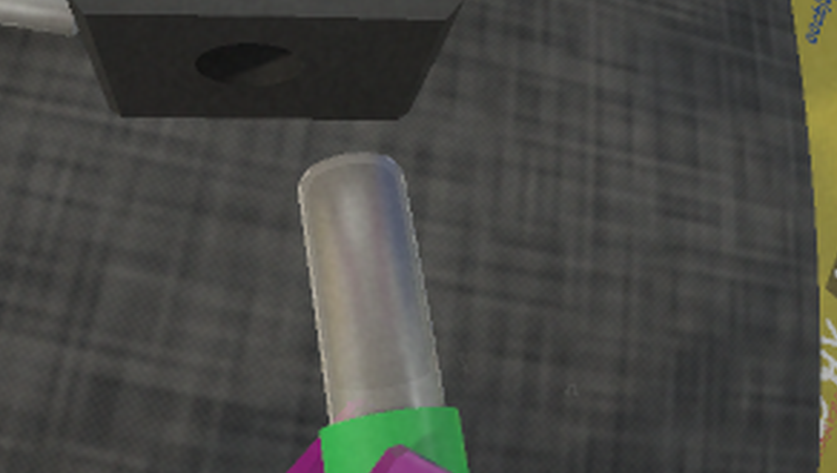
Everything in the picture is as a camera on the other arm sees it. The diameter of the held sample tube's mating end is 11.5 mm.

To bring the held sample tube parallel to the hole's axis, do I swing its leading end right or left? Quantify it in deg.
Right, 7 deg
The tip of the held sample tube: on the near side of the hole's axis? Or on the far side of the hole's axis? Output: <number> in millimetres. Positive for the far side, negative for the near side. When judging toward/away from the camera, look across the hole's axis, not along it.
2.1
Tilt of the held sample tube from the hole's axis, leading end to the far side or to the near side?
Far side
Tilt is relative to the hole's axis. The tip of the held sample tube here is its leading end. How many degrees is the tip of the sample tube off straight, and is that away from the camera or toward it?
9°, away from the camera
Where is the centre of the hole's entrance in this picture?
[249, 65]
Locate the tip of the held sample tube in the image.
[349, 174]
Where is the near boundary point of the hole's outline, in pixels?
[246, 43]
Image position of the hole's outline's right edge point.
[303, 65]
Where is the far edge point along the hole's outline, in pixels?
[252, 85]
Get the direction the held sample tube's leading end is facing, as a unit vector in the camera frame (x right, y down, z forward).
[-0.11, -0.89, 0.45]
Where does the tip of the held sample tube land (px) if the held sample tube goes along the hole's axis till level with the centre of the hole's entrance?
[346, 72]
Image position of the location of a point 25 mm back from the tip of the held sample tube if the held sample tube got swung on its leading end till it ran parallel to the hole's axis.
[353, 407]
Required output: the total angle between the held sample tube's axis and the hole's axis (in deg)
11 deg
